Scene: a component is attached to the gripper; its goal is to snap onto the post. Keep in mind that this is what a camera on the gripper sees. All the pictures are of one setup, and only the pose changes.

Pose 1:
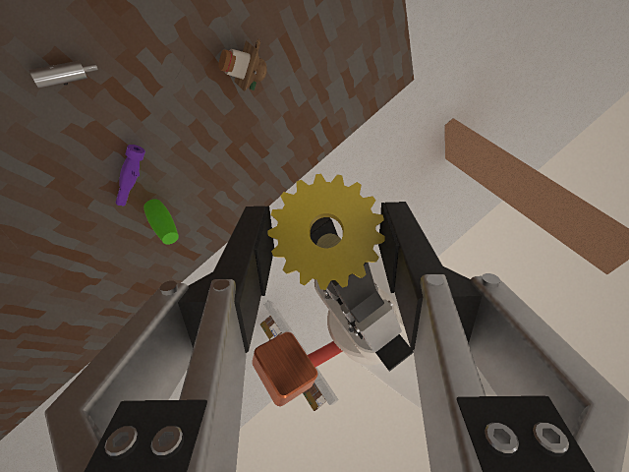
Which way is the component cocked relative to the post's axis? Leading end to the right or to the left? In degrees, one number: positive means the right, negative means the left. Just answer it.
-1
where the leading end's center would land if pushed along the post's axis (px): (329, 246)
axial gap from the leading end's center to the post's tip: 23.1 mm

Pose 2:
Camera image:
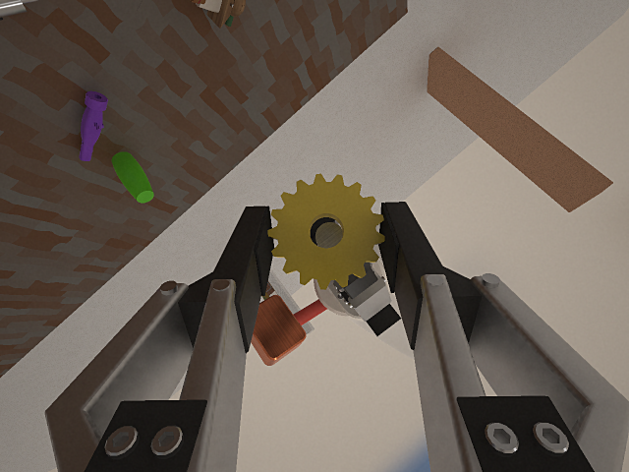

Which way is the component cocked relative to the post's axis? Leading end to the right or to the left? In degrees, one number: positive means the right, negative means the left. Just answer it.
0
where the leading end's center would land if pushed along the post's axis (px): (326, 236)

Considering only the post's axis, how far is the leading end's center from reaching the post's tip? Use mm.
Can't tell exactly from nearly end-on: roughly 8 to 25 mm. A side view would settle it.

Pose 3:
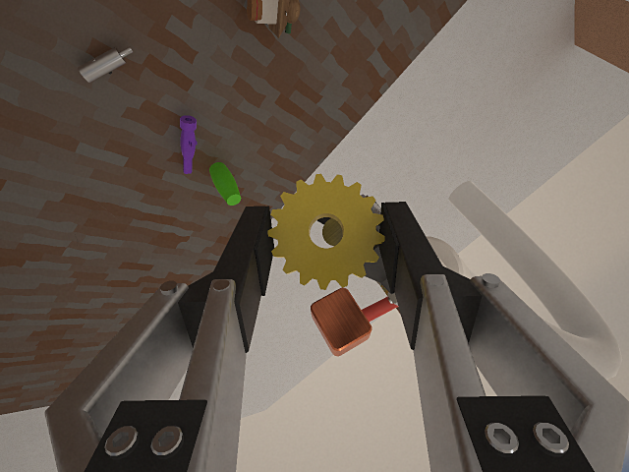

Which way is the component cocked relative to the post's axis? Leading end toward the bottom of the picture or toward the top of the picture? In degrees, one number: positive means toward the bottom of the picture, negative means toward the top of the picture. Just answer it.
+6
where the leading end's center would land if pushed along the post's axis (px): (336, 235)
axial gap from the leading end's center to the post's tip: 13.5 mm

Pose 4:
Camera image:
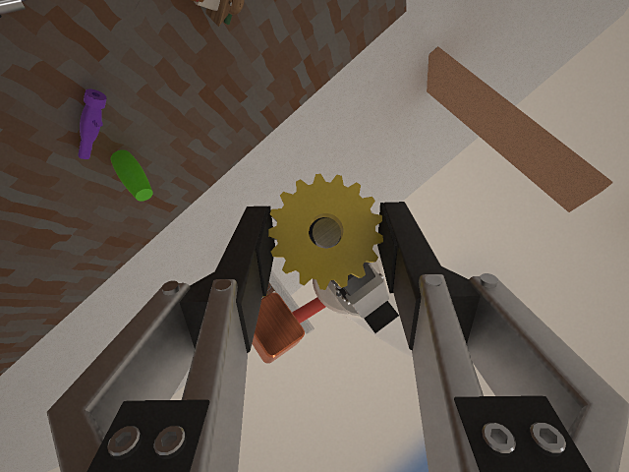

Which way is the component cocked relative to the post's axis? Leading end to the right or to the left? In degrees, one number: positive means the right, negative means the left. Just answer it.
-2
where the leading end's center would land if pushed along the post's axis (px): (325, 236)

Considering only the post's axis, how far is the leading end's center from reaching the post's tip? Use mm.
Can't tell exactly from nearly end-on: roughly 8 to 25 mm. A side view would settle it.

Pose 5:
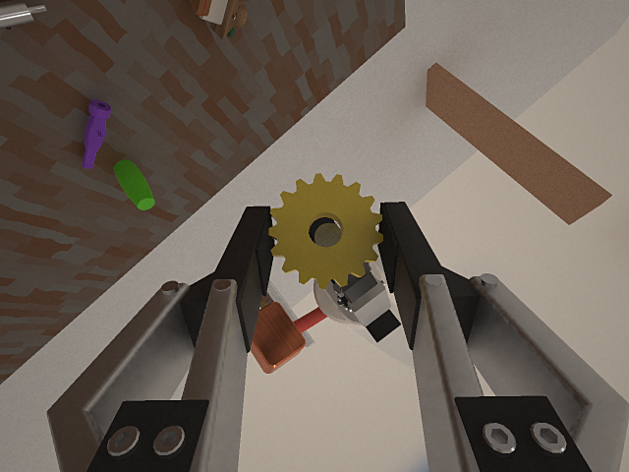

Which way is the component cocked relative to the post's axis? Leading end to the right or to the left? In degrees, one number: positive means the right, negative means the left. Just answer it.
-2
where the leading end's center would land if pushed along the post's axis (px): (325, 237)

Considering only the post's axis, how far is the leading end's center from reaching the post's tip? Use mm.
Can't tell exactly from nearly end-on: roughly 9 to 26 mm. A side view would settle it.

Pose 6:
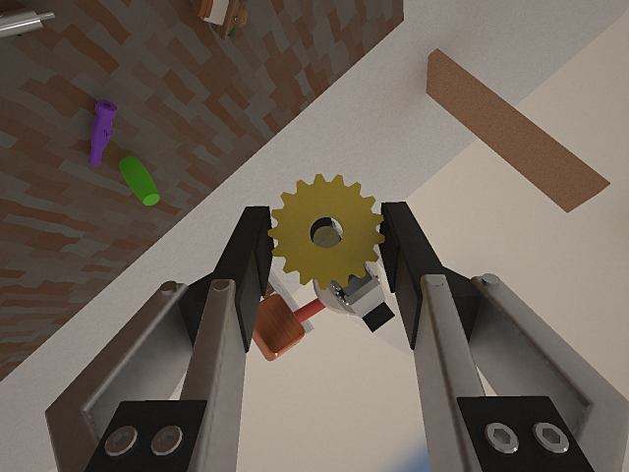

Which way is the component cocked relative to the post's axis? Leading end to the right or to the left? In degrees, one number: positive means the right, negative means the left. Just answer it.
0
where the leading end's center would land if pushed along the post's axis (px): (326, 239)

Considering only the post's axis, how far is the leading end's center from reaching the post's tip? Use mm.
Can't tell exactly from nearly end-on: roughly 23 to 41 mm. A side view would settle it.
